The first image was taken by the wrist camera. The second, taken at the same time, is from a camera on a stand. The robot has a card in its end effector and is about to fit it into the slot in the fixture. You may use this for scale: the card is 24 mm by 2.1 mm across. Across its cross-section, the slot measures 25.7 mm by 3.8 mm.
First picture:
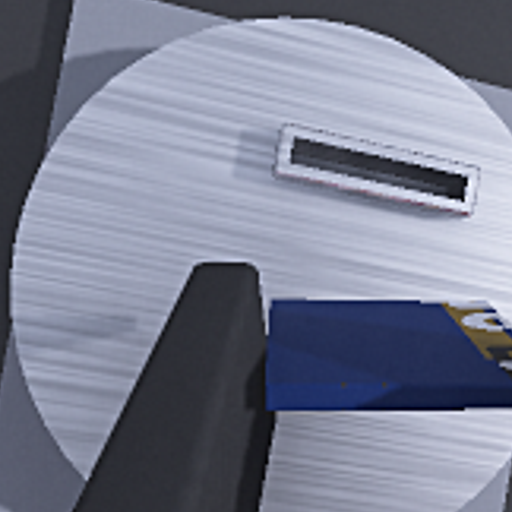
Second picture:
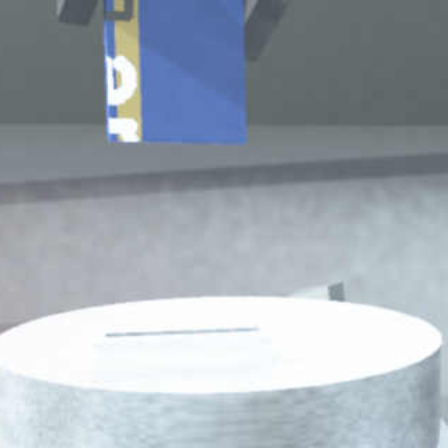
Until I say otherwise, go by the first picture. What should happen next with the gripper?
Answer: Swing the card's rear end 3.5 degrees to the right and 12.4 degrees toward the top of the picture, pivoting on its leading end. Twist it 10.3 degrees clockwise, as seen from its rear end. Shift the card 5.1 mm to the right and 20.0 mm toward the top of the picture. Then guide it straight in.
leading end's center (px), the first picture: (380, 309)
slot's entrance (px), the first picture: (380, 169)
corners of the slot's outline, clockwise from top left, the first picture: (293, 136), (468, 176), (464, 201), (288, 163)
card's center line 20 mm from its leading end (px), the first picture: (403, 356)
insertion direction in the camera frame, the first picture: [-0.21, -0.02, 0.98]
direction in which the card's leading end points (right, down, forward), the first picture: [-0.15, -0.23, 0.96]
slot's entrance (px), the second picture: (182, 332)
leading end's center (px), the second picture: (177, 143)
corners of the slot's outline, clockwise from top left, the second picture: (104, 333), (259, 326), (261, 331), (104, 337)
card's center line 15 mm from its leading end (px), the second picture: (175, 54)
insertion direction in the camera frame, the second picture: [0.01, 0.95, 0.31]
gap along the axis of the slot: 28.8 mm
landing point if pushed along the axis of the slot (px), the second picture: (184, 308)
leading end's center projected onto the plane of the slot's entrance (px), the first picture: (345, 310)
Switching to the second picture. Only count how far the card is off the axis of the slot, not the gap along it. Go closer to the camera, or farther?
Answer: Closer.
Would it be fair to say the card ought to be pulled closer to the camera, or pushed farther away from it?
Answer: pulled
